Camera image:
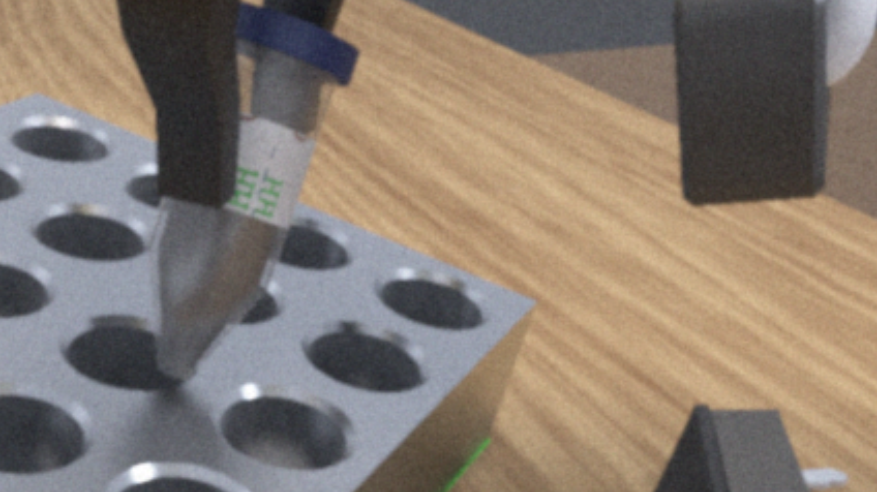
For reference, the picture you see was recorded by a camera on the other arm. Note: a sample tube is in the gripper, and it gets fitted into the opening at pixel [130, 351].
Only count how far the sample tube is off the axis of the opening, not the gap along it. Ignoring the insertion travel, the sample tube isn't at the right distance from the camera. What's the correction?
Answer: Move it farther from the camera.

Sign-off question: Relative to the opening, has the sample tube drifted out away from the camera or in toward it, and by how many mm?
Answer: In toward the camera, 11 mm

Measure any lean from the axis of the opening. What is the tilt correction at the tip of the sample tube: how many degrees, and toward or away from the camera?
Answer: 24° away from the camera

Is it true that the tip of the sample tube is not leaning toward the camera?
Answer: No

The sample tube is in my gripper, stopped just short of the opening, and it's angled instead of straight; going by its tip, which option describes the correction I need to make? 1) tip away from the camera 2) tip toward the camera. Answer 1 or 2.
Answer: 1

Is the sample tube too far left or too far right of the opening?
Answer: right

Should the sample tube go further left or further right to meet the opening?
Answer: left

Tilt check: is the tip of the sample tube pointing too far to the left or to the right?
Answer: left

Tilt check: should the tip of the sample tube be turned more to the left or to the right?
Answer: right
